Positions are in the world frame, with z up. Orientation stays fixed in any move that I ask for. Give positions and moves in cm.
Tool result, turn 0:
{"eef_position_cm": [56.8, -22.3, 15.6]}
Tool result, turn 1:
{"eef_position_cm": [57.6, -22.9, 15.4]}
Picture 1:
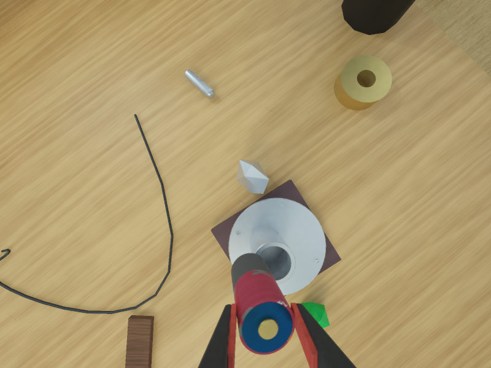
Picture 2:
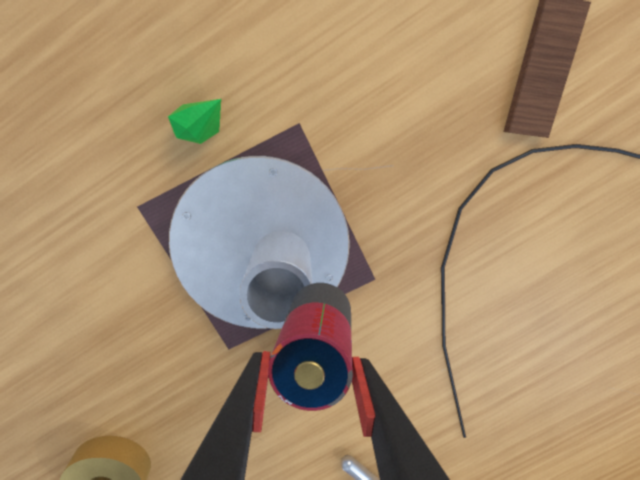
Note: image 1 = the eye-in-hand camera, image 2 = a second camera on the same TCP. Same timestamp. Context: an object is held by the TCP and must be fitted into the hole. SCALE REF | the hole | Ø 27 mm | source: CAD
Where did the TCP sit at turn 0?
[56.8, -22.3, 15.6]

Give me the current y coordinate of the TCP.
-22.9

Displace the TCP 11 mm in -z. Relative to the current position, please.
[0.0, 0.0, -1.1]
